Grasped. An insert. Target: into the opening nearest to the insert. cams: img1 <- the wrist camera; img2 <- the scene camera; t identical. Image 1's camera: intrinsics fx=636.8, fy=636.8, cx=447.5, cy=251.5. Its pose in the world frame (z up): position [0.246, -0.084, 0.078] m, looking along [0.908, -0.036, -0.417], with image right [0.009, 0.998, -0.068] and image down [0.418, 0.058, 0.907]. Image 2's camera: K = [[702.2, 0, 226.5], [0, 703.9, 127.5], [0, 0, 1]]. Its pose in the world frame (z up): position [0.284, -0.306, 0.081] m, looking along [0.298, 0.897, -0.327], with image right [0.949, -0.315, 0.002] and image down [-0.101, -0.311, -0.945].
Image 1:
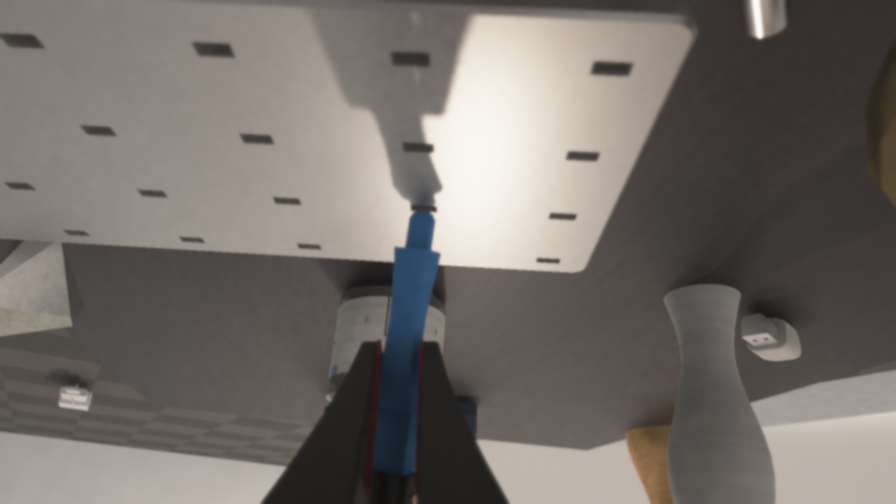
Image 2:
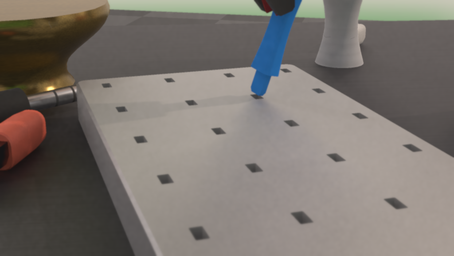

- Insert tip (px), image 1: (423, 213)
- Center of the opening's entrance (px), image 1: (423, 208)
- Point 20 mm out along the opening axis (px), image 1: (415, 297)
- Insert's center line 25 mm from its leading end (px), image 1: (405, 331)
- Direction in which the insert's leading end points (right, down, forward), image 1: [0.14, -0.98, 0.13]
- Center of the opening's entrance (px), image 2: (256, 96)
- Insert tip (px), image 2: (256, 93)
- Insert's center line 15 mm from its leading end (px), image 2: (271, 51)
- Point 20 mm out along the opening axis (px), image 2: (257, 37)
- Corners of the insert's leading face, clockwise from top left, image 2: (251, 91), (255, 91), (262, 95), (258, 95)
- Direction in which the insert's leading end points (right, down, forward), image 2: [-0.30, 0.91, 0.30]
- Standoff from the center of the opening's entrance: 1 mm
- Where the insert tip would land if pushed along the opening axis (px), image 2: (256, 96)
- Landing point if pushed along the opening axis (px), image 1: (423, 208)
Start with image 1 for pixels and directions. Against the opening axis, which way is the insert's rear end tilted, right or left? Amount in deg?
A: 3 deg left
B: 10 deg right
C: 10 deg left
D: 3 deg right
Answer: A
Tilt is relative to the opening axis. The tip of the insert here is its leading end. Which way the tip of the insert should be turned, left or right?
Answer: It should be turned to the left.
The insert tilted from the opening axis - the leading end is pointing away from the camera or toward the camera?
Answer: Toward
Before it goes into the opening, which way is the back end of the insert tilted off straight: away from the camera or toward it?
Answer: The back end is tilted 17° away from the camera.
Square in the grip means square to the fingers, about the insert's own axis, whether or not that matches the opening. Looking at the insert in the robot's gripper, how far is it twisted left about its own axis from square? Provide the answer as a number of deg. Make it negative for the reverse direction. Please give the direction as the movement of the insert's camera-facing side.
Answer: 25
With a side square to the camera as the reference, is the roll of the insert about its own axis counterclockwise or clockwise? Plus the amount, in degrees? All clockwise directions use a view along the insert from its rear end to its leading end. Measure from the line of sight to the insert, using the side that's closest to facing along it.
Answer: Counterclockwise, 29 deg
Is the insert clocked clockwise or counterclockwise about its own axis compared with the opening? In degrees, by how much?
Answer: Counterclockwise, 22 deg
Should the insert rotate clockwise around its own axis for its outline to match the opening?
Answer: Yes
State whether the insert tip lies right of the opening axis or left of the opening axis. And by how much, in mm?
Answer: 0 mm
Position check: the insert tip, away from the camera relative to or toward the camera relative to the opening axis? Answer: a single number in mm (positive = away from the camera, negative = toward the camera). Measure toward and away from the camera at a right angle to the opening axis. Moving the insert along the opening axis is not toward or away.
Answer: 0
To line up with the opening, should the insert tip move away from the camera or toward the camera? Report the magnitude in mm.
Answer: 0 mm
